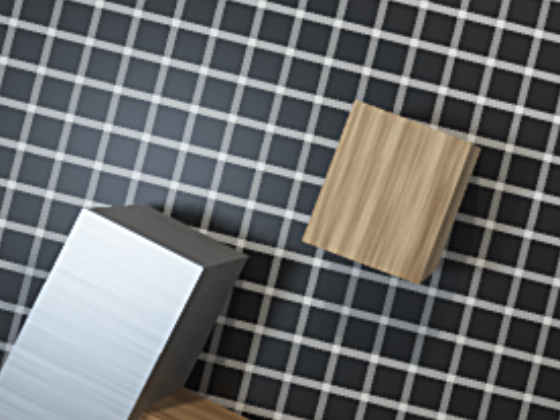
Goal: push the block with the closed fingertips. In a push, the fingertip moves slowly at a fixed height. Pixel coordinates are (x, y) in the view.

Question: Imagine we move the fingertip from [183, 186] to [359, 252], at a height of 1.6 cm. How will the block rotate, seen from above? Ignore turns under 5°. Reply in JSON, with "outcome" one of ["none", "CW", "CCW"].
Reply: {"outcome": "CCW"}
